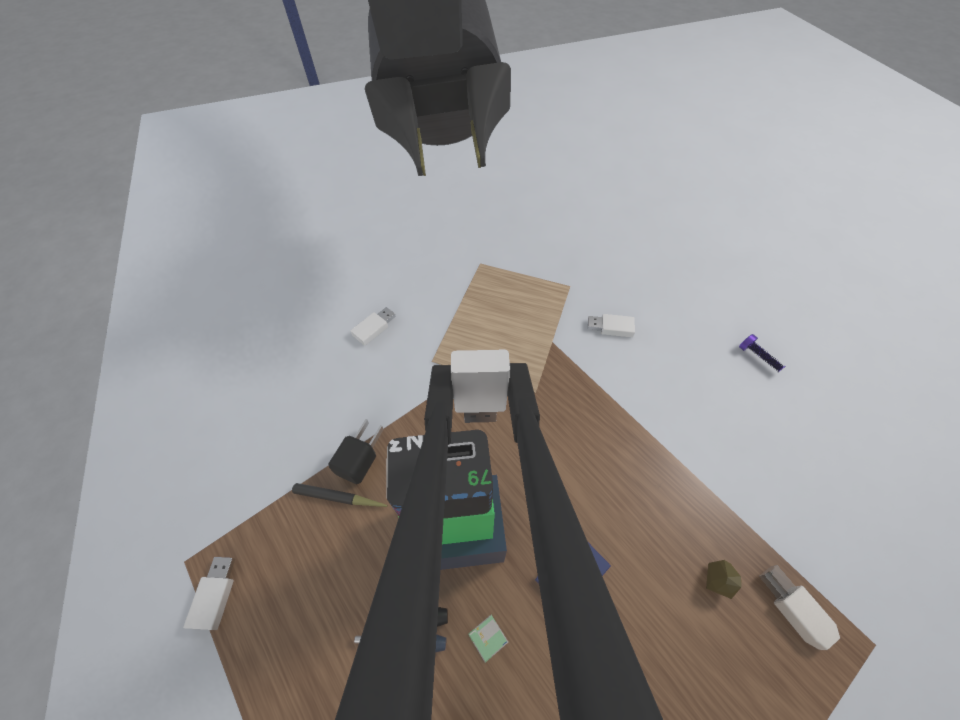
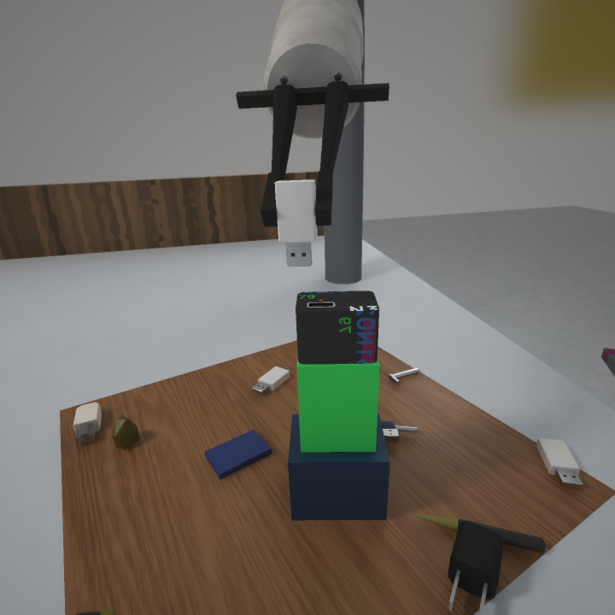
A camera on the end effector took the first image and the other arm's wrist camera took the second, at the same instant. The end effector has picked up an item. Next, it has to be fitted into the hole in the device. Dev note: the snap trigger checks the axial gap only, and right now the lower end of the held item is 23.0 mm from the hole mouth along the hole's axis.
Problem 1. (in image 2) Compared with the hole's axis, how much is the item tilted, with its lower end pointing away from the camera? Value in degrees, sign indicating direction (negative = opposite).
1
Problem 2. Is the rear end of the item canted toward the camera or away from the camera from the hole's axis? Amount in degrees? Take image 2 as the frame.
toward, 1°
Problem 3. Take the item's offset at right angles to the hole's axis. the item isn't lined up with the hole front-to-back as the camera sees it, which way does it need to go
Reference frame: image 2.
back, away from the camera
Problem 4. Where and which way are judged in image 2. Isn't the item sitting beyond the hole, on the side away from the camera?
No
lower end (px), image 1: [480, 417]
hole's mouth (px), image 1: [457, 451]
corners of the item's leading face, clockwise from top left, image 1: [464, 412], [495, 411], [496, 422], [464, 423]
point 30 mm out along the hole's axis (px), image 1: [453, 421]
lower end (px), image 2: [299, 264]
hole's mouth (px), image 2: [321, 304]
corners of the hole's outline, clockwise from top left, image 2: [309, 303], [333, 302], [333, 306], [308, 306]
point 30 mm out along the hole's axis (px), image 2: [319, 248]
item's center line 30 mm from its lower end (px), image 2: [296, 202]
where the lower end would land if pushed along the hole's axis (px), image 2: [301, 308]
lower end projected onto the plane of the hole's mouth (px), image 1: [480, 440]
